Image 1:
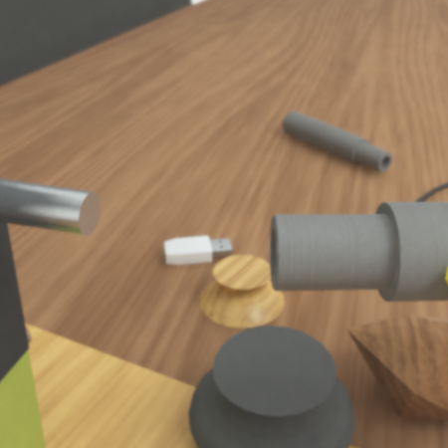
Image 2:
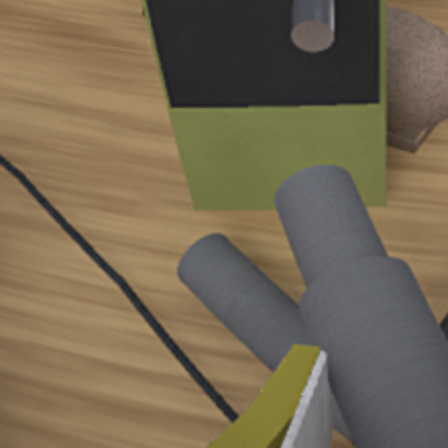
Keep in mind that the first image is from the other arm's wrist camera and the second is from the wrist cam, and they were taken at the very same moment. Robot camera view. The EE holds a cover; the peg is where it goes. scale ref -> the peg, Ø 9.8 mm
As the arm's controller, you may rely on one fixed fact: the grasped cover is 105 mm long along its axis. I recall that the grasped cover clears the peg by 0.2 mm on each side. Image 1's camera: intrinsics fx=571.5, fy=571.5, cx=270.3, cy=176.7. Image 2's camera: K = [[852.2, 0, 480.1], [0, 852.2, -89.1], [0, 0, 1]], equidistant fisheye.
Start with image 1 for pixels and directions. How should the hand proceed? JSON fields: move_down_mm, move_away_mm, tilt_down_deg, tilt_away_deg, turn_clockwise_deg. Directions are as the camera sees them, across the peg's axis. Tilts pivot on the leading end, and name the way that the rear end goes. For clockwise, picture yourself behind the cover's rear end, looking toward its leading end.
{"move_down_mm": -2.4, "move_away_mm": -1.3, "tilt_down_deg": 9, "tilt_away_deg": -15, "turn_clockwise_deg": 0}
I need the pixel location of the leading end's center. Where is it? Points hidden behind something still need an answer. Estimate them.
(273, 252)
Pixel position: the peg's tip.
(90, 213)
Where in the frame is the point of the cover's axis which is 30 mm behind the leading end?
(411, 251)
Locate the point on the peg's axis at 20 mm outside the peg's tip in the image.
(175, 226)
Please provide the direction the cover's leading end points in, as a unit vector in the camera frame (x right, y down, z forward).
[-0.99, 0.00, -0.10]
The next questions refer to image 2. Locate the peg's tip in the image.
(312, 36)
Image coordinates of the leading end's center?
(313, 190)
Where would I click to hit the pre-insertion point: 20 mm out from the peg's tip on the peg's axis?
(312, 100)
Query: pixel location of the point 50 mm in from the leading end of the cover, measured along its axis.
(413, 415)
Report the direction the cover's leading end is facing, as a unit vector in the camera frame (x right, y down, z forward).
[-0.43, -0.54, 0.73]
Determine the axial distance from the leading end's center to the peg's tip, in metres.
0.0416 m
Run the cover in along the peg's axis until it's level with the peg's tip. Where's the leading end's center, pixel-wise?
(312, 44)
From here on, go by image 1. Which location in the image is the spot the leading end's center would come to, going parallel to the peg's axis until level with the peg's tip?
(90, 224)
